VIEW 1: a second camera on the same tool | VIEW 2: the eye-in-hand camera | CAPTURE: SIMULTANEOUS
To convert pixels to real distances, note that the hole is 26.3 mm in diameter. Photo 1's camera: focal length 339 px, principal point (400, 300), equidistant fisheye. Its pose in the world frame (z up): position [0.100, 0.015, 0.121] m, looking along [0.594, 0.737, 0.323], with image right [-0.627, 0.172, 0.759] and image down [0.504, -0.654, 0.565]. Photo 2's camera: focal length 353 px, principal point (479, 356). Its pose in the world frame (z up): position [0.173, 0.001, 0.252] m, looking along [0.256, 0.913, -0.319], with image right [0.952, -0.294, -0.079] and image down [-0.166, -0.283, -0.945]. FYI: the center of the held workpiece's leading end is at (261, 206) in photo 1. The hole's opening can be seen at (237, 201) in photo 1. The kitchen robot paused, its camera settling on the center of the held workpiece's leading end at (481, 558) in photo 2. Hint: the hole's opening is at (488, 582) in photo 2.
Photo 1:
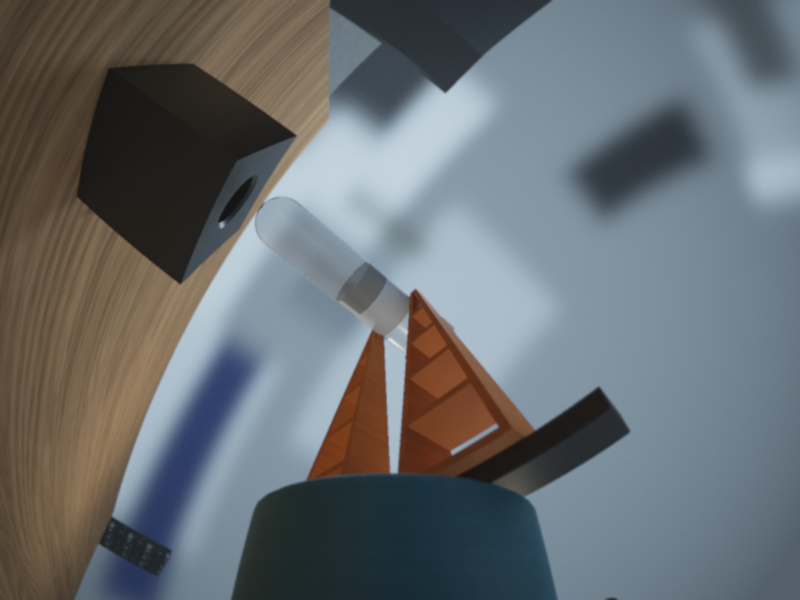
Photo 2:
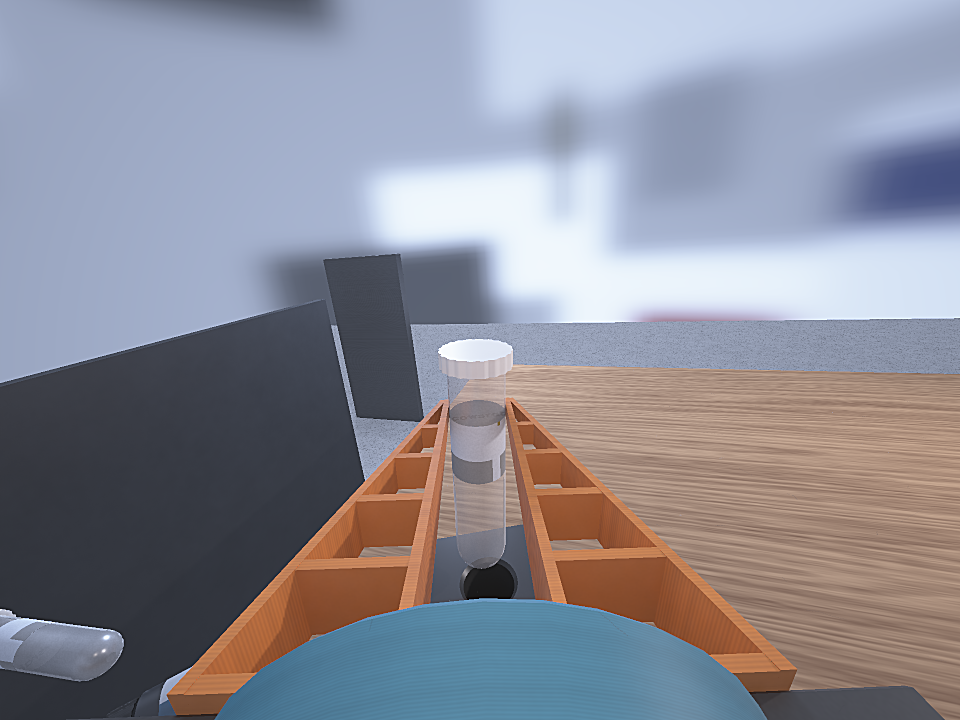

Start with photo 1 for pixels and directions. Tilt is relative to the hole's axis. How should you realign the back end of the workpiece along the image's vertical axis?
Tilt it up
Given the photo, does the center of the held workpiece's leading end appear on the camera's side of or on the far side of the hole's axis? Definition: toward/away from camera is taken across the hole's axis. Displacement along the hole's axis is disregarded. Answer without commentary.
Far side
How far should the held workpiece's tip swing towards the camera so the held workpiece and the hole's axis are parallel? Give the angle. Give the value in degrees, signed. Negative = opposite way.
-1
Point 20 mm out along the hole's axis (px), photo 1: (271, 226)
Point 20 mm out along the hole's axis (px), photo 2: (485, 552)
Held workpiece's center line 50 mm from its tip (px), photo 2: (479, 478)
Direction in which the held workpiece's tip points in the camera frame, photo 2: [0.02, 0.95, 0.32]
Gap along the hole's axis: 10.0 mm
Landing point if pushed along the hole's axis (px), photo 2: (483, 573)
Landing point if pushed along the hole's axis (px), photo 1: (245, 194)
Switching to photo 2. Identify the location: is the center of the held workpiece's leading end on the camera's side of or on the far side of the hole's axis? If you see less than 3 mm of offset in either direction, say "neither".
Far side
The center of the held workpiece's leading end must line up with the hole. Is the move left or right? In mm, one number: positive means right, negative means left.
2.4
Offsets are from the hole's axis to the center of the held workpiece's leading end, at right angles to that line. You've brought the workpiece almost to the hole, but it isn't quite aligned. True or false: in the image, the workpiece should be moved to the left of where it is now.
False
